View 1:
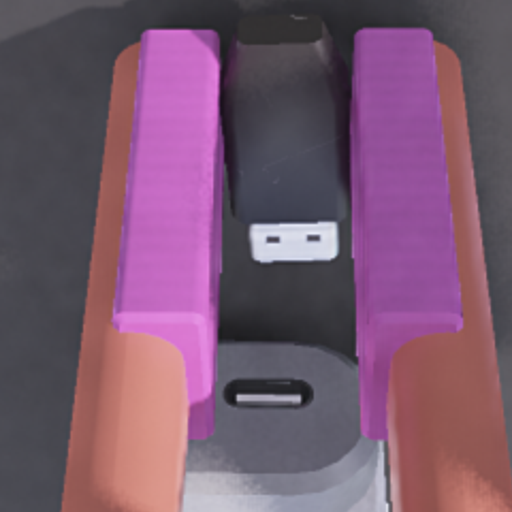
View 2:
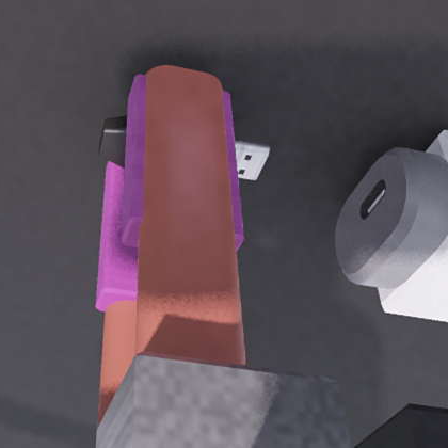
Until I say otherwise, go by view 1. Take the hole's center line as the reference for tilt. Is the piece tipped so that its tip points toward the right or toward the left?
Its tip points toward the right.

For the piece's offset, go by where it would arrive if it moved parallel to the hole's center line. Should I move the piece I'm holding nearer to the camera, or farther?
I should move it nearer.

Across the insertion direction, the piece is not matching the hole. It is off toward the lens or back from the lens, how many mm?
Back from the lens, 1.5 mm.

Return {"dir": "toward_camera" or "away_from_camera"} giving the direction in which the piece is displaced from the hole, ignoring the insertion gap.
{"dir": "away_from_camera"}

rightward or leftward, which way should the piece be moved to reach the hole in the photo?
leftward
